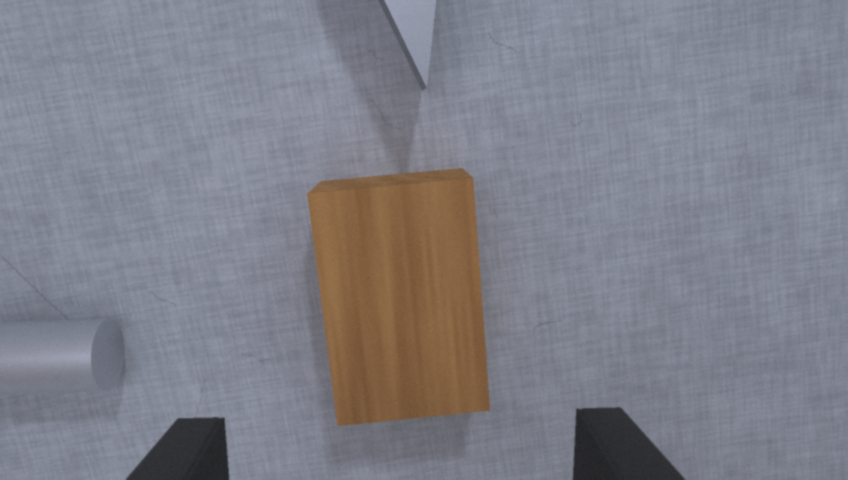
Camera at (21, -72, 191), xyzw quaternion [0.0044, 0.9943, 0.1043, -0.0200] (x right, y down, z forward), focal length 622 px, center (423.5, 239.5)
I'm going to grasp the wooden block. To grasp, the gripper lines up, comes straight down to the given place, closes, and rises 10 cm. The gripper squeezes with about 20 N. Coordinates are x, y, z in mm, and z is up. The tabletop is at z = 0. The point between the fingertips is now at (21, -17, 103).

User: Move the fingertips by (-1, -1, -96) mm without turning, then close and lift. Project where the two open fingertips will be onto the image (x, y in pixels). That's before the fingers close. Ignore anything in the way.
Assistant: (315, 290) and (490, 287)

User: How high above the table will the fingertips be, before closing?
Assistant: 7 mm

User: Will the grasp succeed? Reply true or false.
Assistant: true

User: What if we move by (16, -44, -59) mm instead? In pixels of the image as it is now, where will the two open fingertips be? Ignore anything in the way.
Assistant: (212, 161) and (443, 159)

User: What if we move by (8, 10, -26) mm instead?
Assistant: (227, 445) and (497, 437)
